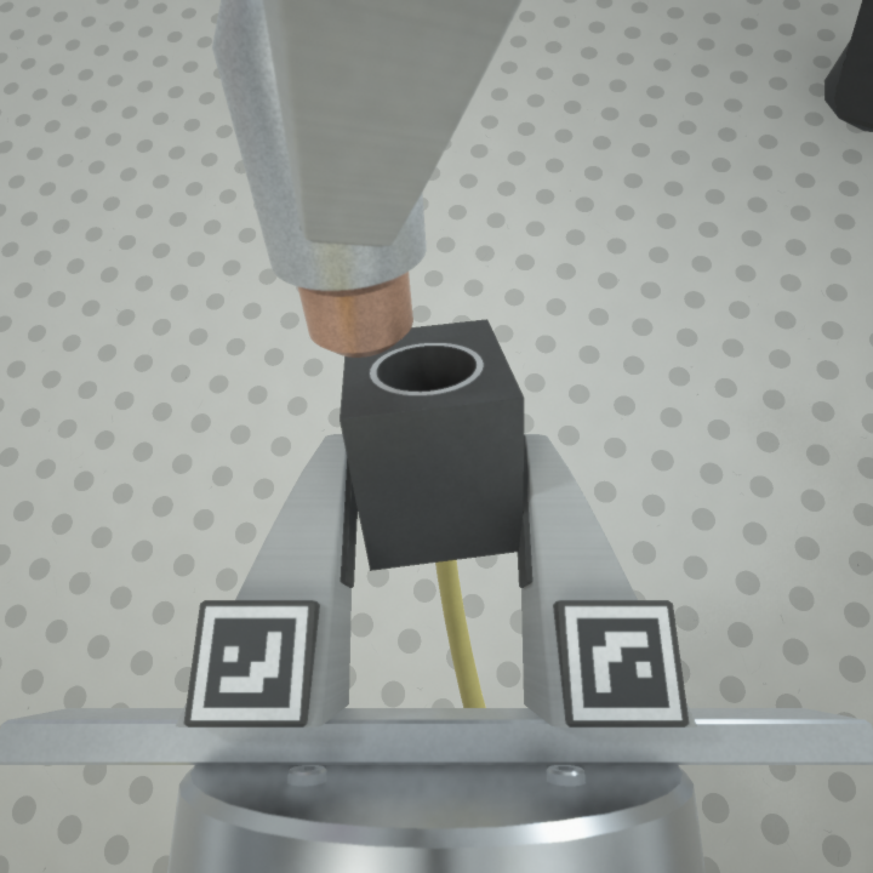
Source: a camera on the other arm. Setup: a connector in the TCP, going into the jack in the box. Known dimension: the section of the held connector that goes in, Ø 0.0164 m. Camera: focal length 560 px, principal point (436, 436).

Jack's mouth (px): (426, 367)
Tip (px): (363, 337)
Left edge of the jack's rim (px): (376, 373)
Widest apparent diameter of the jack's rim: 101 px
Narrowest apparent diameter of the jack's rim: 46 px
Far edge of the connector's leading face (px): (362, 318)
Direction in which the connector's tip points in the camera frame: [0.06, 0.74, 0.67]
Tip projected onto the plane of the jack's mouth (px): (370, 379)
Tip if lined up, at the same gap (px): (422, 325)
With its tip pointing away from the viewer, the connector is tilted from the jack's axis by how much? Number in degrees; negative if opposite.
8
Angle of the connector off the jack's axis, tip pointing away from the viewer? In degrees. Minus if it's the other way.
8
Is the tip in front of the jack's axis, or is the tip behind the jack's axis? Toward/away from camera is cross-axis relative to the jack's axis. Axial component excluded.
In front
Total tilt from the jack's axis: 8 degrees
